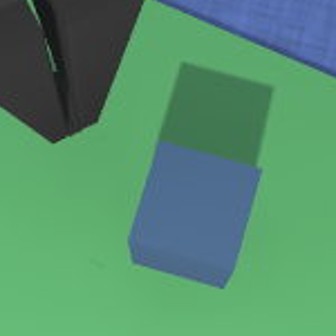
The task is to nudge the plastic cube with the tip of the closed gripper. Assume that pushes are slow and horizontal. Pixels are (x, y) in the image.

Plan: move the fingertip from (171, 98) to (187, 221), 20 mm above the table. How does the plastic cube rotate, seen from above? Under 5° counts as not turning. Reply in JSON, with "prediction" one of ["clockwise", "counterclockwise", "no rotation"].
{"prediction": "counterclockwise"}
